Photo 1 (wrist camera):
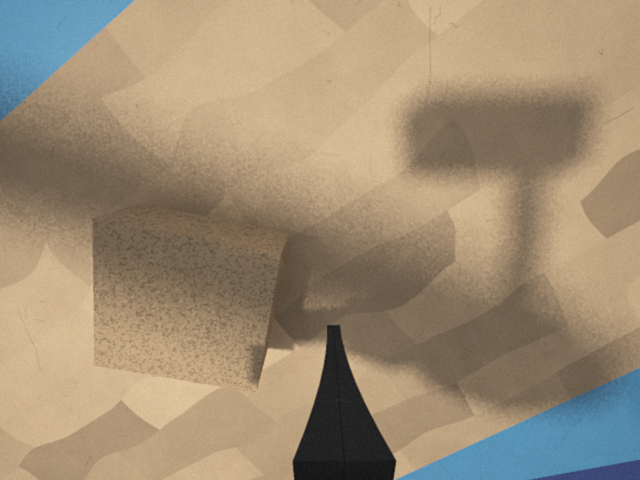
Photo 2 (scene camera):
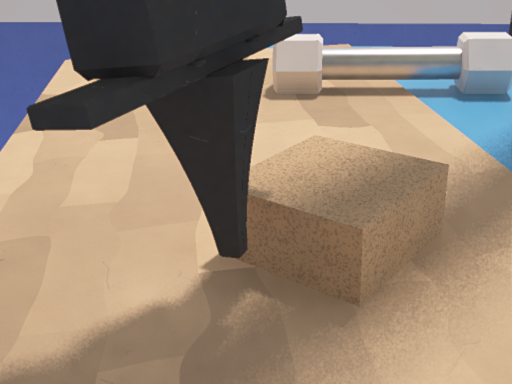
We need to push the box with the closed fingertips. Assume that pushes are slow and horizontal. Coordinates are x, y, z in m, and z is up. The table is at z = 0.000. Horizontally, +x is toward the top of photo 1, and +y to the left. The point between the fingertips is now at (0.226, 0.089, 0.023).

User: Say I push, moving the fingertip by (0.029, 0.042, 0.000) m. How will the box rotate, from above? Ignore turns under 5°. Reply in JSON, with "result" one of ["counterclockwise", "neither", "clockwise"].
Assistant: {"result": "counterclockwise"}

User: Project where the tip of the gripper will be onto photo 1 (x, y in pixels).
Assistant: (233, 269)

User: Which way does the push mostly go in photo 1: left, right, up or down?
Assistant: left

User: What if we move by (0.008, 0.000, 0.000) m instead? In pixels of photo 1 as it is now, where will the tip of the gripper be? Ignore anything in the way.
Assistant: (333, 315)

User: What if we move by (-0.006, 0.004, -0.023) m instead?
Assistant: (324, 314)

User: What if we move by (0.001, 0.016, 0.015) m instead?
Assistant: (295, 351)
